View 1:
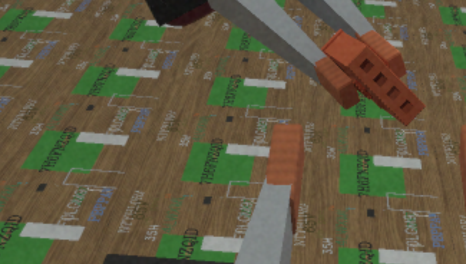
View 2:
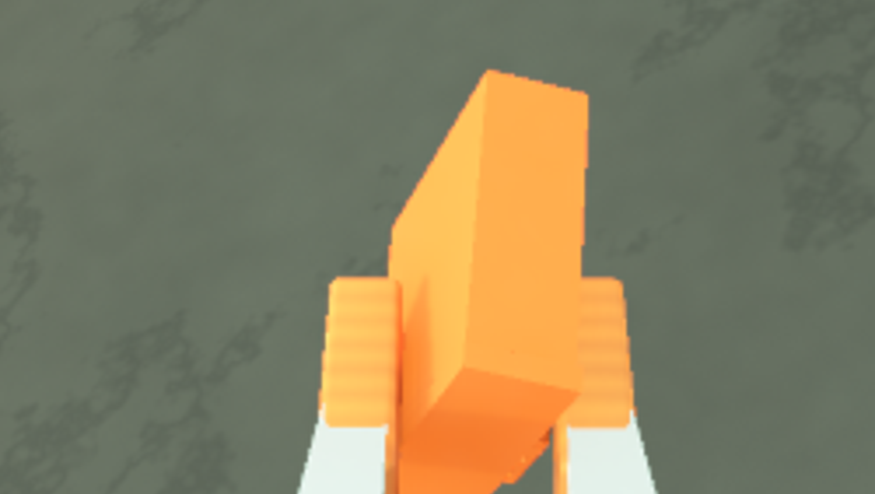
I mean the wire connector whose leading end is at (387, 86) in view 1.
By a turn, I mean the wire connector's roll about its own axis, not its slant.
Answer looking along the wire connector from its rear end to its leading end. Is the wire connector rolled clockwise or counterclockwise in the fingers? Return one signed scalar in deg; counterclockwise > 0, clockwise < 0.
-18.1
